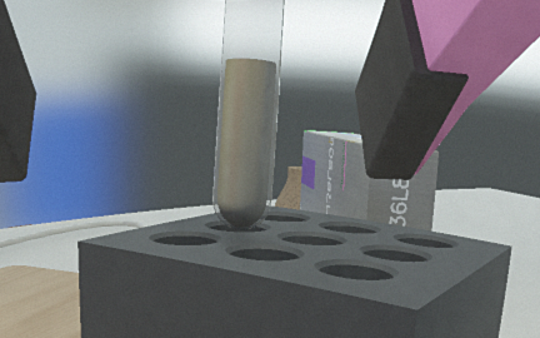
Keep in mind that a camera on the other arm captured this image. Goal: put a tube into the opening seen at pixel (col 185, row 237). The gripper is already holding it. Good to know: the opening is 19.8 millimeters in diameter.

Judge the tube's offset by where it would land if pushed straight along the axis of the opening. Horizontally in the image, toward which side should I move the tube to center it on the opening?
The left.
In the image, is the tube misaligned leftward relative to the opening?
No
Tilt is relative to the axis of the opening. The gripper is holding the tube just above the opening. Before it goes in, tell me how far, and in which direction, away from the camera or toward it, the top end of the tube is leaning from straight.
4 degrees, away from the camera
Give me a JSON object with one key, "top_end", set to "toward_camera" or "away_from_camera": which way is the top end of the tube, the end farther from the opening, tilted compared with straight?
{"top_end": "away_from_camera"}
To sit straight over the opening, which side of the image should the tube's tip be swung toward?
Right
